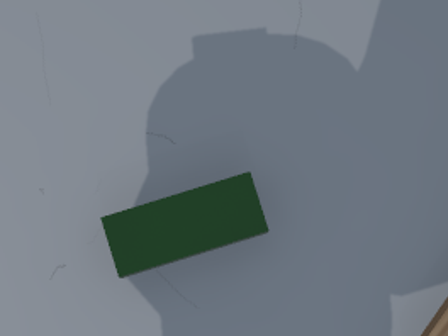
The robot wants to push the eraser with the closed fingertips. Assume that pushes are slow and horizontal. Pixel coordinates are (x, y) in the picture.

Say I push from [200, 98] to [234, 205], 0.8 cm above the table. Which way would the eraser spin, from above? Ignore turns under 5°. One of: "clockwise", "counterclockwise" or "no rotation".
clockwise
